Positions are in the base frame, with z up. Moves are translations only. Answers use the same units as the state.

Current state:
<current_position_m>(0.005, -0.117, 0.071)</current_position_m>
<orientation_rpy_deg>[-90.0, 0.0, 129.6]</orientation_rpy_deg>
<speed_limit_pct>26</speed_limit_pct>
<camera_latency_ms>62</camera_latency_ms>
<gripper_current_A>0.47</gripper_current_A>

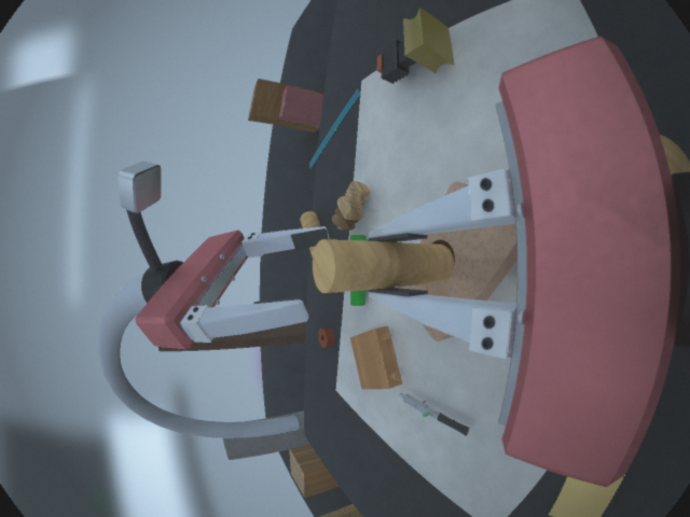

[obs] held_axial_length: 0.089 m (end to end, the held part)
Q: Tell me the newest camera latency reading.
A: 62 ms

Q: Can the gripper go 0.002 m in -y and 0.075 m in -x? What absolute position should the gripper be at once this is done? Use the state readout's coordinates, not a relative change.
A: (-0.070, -0.119, 0.071)

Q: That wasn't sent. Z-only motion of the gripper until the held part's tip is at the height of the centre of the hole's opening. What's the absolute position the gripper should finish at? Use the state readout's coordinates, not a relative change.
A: (0.005, -0.117, 0.071)
